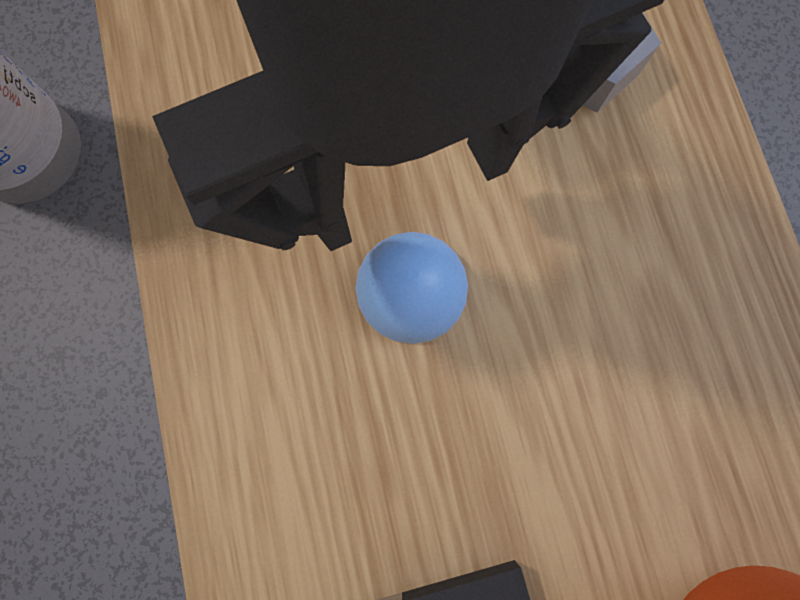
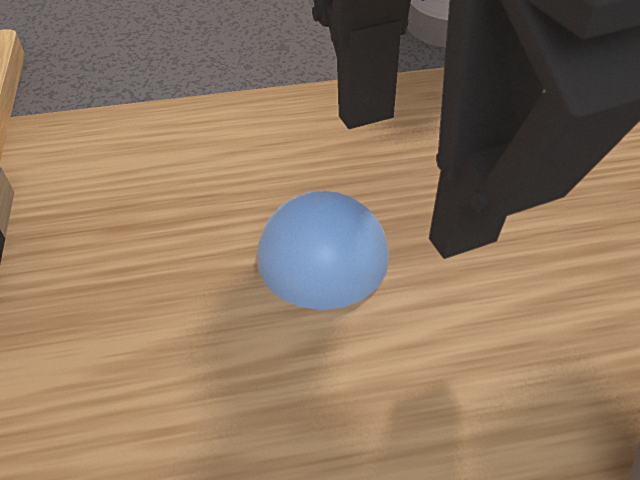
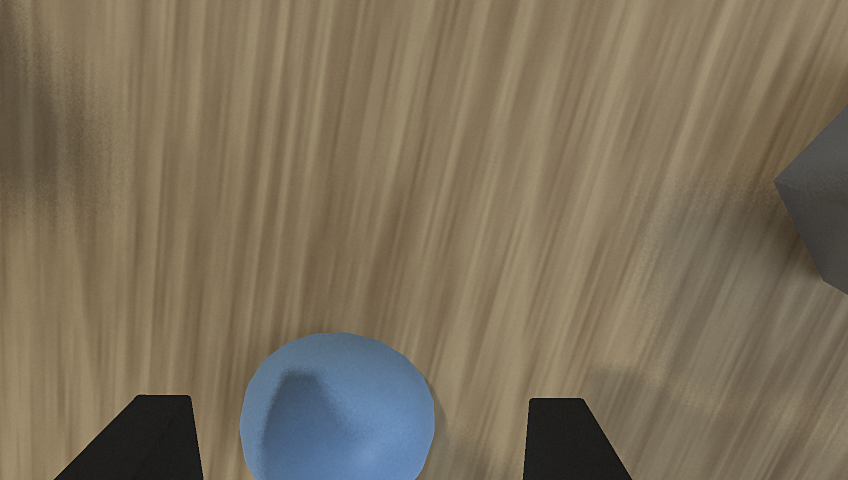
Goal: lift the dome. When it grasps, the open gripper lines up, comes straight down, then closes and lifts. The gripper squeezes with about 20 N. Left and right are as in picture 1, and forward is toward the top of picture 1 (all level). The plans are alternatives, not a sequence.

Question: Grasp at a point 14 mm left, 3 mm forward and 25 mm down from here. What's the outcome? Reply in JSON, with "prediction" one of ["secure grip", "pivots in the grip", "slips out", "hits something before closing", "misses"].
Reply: {"prediction": "misses"}

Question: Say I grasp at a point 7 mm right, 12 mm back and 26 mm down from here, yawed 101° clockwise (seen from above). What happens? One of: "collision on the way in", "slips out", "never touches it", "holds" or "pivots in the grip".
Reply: collision on the way in

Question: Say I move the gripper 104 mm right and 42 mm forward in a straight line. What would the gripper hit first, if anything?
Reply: Nothing

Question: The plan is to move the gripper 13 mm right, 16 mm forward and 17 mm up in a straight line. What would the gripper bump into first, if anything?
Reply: Nothing
